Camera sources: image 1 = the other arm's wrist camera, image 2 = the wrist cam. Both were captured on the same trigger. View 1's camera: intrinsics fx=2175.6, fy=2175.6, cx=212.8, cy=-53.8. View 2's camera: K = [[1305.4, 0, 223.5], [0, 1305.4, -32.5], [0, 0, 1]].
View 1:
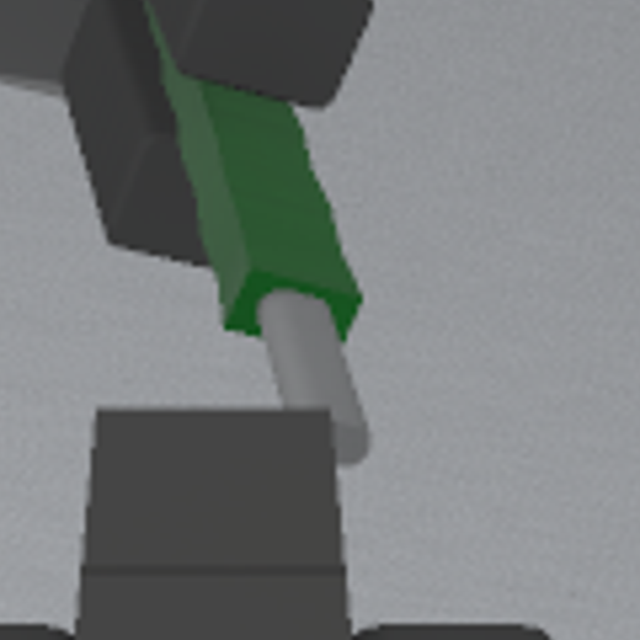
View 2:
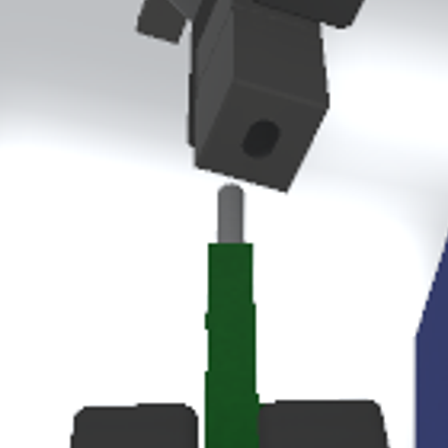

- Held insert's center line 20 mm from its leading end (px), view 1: [276, 256]
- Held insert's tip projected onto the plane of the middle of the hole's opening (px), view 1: [335, 473]

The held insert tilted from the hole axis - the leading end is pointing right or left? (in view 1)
Right

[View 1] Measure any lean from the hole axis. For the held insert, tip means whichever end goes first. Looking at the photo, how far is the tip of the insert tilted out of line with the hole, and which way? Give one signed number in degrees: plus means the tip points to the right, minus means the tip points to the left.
7°
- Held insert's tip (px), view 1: [332, 443]
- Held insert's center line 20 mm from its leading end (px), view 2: [231, 320]
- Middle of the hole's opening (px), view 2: [261, 139]
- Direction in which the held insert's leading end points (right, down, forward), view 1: [0.13, 0.38, -0.91]
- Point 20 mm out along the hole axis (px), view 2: [266, 274]
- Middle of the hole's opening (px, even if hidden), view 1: [213, 489]
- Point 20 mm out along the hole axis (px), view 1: [213, 305]

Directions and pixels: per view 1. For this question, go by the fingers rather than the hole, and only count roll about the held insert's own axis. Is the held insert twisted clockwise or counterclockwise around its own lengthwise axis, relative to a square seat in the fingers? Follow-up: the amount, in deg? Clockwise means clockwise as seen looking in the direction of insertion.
0°
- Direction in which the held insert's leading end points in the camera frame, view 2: [0.00, -0.38, 0.92]

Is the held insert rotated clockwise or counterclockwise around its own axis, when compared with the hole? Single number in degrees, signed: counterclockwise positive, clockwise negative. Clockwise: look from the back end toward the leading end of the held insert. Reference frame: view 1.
+21
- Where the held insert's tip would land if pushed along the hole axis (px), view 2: [230, 182]

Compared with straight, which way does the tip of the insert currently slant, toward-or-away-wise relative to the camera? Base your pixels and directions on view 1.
Away from the camera

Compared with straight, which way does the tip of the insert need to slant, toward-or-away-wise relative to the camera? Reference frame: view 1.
Toward the camera
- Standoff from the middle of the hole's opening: 3 mm
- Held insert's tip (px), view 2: [231, 200]

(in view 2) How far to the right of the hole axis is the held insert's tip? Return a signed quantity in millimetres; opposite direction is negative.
-3

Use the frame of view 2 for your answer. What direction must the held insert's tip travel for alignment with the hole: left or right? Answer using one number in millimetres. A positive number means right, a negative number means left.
+3
